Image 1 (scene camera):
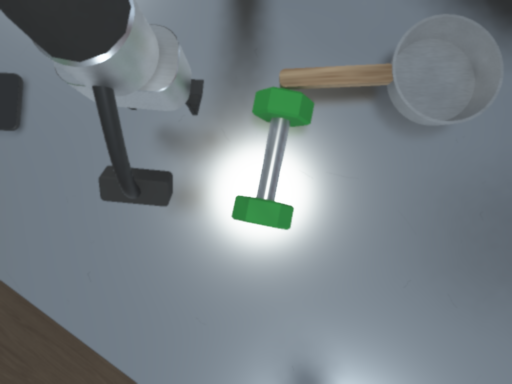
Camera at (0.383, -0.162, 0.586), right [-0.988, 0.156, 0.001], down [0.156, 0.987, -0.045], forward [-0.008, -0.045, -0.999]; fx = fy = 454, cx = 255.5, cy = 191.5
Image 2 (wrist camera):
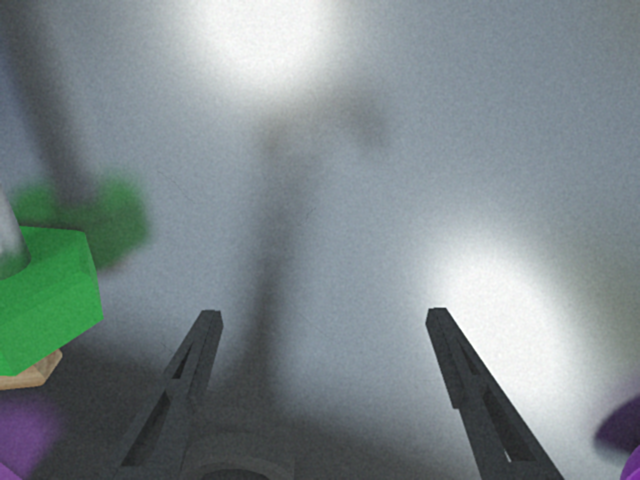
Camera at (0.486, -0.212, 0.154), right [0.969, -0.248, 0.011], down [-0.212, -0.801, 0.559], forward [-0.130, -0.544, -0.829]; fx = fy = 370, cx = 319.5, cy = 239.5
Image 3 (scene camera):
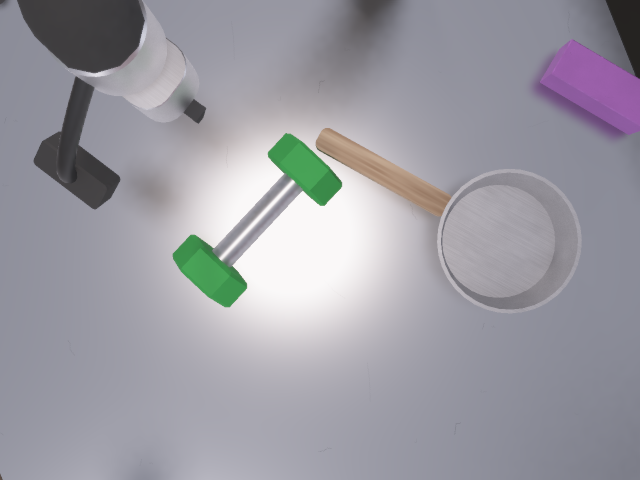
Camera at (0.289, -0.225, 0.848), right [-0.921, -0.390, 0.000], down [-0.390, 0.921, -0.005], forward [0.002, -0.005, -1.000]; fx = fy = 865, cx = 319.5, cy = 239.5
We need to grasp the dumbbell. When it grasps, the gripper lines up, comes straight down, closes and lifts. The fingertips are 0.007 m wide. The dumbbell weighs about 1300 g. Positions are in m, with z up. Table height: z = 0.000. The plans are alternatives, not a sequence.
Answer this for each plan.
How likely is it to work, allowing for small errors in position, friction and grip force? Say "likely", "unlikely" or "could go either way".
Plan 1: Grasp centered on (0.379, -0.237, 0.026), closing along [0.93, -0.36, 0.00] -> unlikely
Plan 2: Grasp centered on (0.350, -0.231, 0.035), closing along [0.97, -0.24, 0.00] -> could go either way
